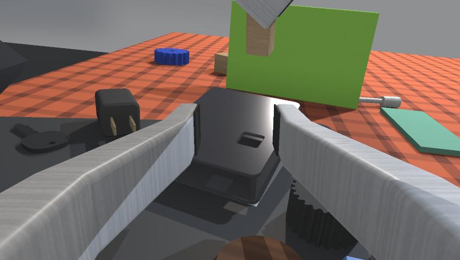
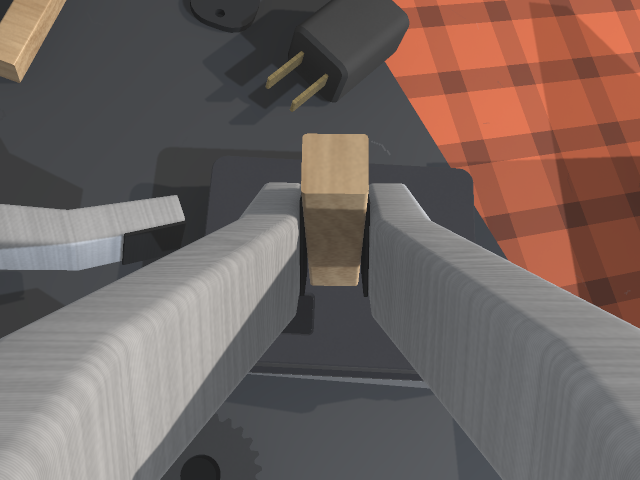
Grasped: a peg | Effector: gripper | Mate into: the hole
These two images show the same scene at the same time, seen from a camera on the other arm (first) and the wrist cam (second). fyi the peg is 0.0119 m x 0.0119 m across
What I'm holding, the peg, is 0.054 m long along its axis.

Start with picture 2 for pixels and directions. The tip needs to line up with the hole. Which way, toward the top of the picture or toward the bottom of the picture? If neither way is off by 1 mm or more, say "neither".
neither
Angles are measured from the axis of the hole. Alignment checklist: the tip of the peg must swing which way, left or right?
left
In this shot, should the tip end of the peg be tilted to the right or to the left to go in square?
It should be tilted to the left.
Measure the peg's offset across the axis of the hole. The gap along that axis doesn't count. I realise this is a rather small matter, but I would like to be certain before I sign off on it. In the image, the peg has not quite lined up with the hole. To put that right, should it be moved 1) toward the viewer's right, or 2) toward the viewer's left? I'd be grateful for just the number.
2
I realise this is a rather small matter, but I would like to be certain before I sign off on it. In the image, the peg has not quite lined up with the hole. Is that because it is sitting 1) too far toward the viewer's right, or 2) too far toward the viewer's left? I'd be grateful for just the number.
1
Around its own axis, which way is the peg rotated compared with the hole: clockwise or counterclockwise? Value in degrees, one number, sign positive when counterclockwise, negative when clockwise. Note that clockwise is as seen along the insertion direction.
2
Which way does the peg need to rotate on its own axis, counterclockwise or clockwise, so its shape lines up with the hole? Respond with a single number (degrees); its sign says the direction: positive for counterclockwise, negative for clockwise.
-2
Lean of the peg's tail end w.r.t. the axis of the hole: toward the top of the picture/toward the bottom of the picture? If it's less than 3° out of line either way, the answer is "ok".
ok
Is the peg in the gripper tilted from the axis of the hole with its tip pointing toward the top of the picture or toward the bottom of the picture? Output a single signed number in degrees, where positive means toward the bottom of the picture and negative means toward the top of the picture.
0
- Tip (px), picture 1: [260, 51]
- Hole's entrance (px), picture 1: [250, 139]
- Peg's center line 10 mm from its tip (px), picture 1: [260, 32]
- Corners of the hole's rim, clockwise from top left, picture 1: [244, 131], [264, 136], [256, 147], [235, 142]
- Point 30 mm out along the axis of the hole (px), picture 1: [252, 92]
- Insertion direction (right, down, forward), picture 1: [0.00, 0.85, 0.52]
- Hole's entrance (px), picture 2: [292, 312]
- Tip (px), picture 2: [334, 263]
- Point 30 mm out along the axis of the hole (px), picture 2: [292, 285]
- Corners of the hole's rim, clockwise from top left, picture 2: [273, 292], [313, 294], [311, 333], [270, 331]
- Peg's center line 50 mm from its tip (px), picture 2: [335, 174]
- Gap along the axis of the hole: 49.0 mm
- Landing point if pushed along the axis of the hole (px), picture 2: [325, 312]
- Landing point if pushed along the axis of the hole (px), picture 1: [255, 130]
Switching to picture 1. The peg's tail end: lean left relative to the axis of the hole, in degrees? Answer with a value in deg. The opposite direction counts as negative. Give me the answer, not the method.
1
